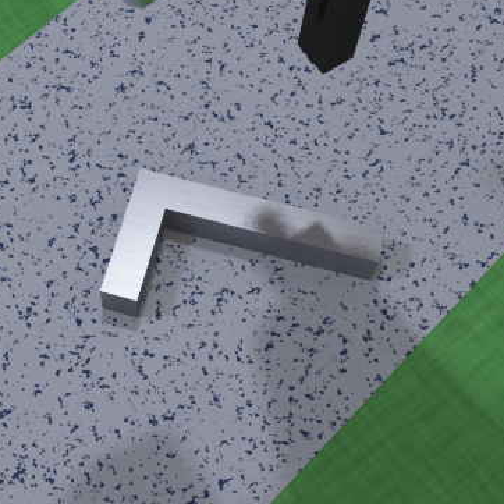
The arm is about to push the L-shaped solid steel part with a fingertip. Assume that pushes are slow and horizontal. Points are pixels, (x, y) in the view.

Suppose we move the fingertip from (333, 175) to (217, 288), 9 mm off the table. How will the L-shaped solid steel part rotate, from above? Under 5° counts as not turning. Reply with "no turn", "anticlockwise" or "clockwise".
clockwise
